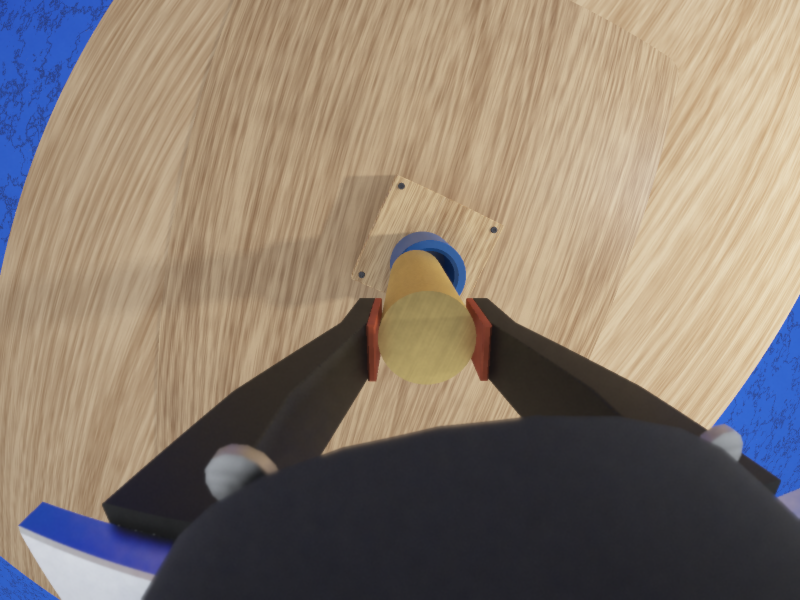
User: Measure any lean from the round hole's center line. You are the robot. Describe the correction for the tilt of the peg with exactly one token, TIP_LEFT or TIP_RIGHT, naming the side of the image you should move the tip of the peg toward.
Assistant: TIP_LEFT
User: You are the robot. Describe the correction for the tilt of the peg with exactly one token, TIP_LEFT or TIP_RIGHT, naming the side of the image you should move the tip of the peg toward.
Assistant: TIP_LEFT
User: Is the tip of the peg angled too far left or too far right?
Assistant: Too far right
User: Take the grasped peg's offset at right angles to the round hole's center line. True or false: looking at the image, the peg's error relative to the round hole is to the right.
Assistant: False
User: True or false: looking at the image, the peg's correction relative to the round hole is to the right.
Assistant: True
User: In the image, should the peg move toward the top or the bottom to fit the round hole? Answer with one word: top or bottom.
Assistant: bottom
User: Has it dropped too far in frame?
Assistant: No
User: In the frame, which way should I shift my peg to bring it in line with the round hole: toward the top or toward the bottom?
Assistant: bottom
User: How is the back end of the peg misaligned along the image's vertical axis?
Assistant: Tilted up
